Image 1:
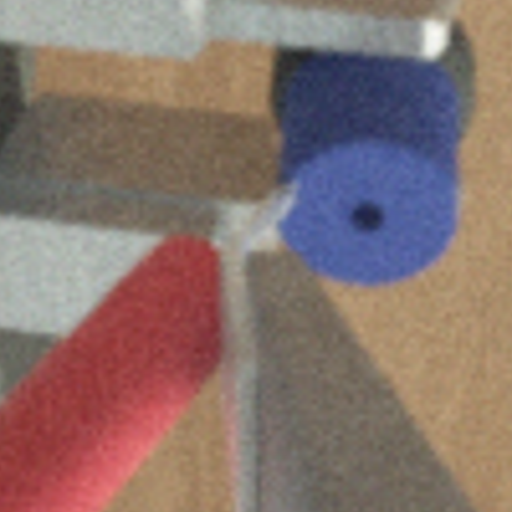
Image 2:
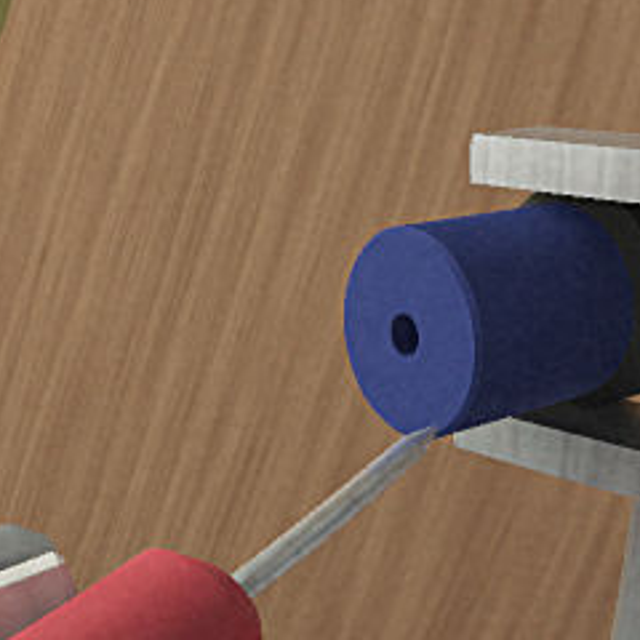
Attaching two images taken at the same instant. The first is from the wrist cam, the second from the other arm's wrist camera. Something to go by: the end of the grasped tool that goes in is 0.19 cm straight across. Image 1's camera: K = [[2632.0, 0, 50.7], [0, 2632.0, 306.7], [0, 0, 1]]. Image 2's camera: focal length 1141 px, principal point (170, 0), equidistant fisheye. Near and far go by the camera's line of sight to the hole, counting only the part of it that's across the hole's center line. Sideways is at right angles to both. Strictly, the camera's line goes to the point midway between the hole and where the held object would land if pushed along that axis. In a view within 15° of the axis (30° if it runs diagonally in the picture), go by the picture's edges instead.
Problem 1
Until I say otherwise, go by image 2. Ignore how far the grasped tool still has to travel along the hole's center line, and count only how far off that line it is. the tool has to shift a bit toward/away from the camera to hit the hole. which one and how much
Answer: away, 3 mm
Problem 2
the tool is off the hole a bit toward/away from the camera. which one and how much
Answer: toward, 3 mm
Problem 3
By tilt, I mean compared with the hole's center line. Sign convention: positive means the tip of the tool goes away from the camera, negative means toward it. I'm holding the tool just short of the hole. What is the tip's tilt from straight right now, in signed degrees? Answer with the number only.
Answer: 9
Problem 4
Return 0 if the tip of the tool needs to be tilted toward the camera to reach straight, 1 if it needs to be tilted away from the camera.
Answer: 0
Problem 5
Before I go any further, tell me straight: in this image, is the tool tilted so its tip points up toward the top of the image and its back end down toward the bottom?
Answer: Yes
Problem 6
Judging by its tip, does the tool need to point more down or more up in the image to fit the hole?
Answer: down
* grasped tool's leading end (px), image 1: (295, 182)
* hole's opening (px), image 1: (366, 217)
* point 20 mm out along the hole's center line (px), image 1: (358, 370)
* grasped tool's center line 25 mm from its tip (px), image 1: (184, 306)
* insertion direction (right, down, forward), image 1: [0.12, -0.63, 0.77]
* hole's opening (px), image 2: (404, 334)
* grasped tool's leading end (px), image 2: (436, 426)
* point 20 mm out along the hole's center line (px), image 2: (147, 381)
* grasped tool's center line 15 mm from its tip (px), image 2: (292, 548)
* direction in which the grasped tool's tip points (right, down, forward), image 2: [0.70, -0.23, 0.67]
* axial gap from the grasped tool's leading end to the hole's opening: 1 mm
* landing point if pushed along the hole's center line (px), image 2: (453, 421)
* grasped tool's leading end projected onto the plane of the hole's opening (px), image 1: (295, 172)
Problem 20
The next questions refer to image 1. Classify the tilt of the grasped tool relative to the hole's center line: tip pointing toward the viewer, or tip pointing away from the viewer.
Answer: away
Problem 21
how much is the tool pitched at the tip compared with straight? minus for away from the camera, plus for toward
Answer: -12°
